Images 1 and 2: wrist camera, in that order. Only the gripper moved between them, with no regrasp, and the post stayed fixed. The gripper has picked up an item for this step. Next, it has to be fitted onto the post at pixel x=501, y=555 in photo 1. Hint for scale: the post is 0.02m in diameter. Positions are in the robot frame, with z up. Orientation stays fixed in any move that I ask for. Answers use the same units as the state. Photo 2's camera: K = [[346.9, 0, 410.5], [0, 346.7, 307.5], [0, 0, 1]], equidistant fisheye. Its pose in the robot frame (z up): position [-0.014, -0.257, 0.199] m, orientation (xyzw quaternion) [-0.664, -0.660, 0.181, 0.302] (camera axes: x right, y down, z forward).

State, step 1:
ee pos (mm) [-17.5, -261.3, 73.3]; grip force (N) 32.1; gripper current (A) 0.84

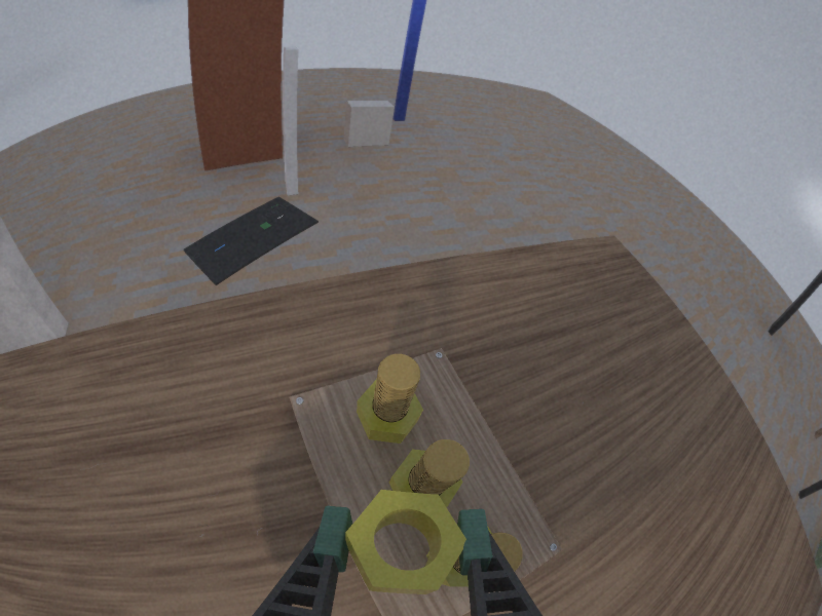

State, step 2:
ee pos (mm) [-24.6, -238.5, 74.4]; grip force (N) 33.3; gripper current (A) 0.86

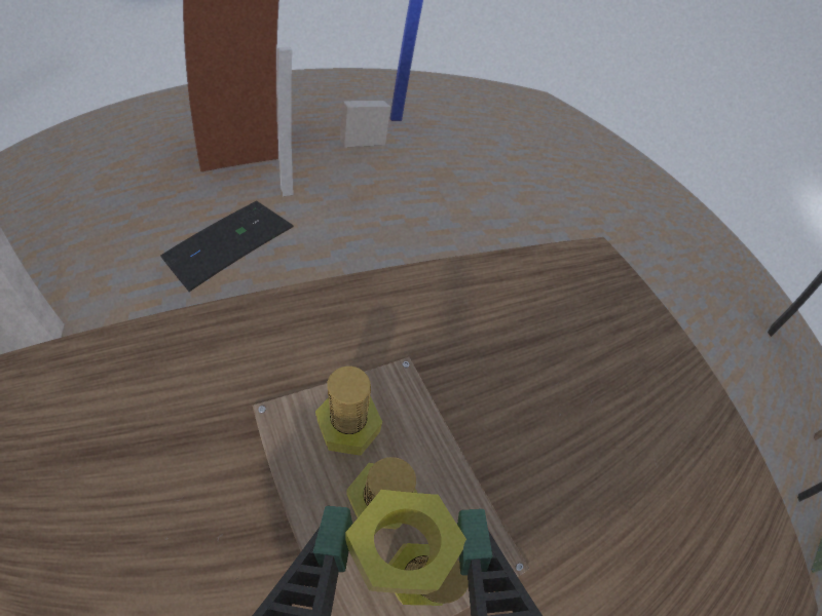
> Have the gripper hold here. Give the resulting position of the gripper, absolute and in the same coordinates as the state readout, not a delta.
[-24.6, -238.5, 74.4]

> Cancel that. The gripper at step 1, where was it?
[-17.5, -261.3, 73.3]
